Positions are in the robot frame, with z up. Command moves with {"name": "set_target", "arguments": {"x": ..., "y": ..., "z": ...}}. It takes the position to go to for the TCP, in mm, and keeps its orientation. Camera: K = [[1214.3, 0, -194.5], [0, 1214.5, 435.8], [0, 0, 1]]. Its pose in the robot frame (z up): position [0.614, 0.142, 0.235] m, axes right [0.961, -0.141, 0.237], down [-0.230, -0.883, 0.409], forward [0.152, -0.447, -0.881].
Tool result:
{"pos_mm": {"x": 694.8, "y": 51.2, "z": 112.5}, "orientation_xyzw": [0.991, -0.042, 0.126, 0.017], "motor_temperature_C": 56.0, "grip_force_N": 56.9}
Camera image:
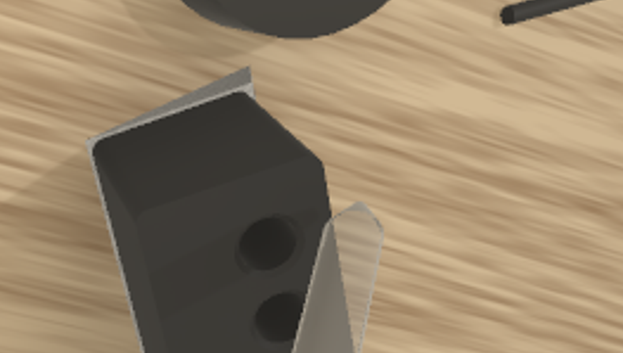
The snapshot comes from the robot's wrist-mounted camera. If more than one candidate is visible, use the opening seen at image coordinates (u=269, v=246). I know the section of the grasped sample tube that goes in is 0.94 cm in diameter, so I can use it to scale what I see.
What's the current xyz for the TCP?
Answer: {"x": 694.8, "y": 51.2, "z": 112.5}
